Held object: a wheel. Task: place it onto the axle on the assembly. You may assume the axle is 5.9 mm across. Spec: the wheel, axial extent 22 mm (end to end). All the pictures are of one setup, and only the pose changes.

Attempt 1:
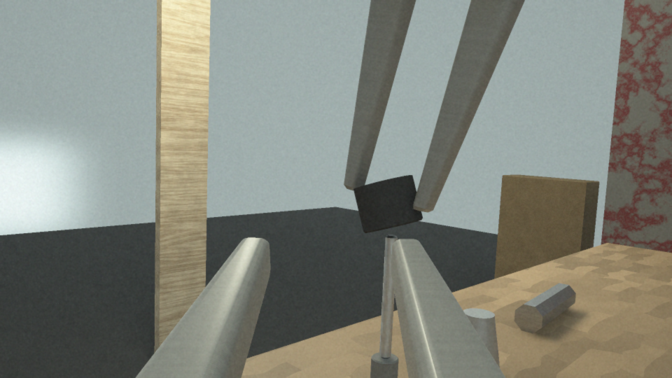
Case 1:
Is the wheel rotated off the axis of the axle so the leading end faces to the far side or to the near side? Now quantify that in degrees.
near side, 7°
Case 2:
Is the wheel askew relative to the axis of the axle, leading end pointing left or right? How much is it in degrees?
right, 17°
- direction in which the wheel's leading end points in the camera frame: [0.23, 0.97, -0.05]

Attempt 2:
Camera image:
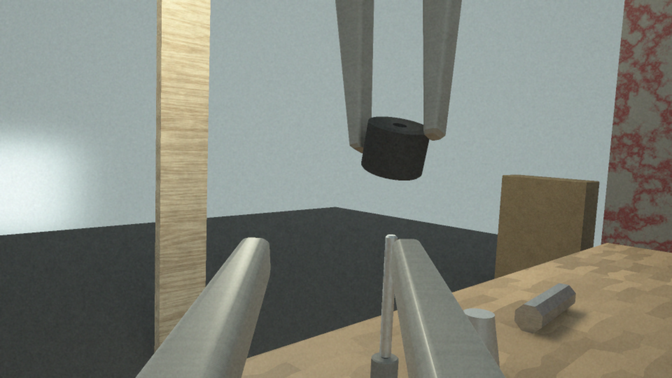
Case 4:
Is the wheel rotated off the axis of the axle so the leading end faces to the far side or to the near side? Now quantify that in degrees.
far side, 15°
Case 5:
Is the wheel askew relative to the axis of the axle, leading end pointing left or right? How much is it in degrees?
left, 7°
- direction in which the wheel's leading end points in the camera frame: [-0.14, 0.92, 0.37]

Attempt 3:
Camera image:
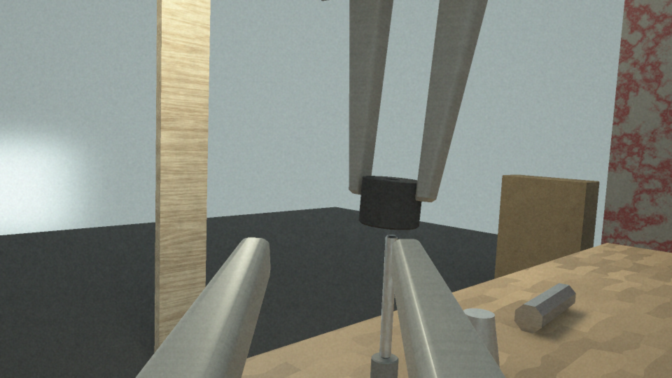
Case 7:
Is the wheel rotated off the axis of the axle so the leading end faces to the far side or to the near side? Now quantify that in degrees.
far side, 1°
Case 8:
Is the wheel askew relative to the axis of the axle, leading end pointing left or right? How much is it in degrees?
left, 2°
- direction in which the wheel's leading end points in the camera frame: [-0.08, 0.99, 0.12]

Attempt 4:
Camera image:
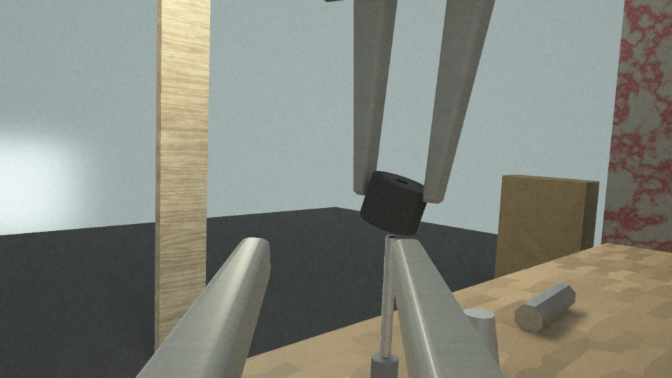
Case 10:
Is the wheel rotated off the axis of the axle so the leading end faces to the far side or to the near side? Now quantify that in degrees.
far side, 7°
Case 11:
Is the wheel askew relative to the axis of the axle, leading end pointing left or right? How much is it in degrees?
left, 15°
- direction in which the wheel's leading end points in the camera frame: [-0.29, 0.92, 0.24]
